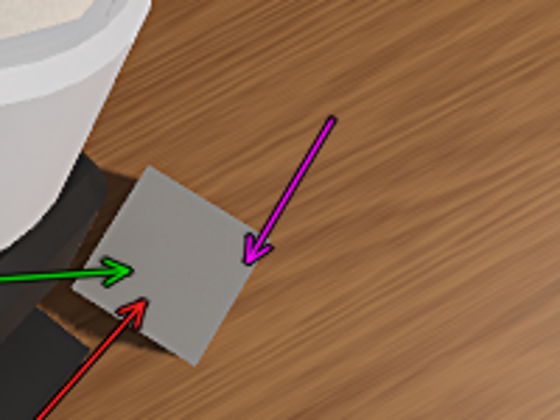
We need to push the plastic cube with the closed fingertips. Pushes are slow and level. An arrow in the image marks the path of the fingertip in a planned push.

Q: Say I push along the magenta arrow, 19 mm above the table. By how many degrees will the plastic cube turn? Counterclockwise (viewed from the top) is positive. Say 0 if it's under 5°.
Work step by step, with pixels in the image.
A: The push goes from (332, 119) to (248, 261).
In the image, it goes mostly down.
The center of mass is at (172, 267).
The push's line passes right of the center of mass.
Pushing down, right of the center of mass, turns it clockwise.
Answer: -18
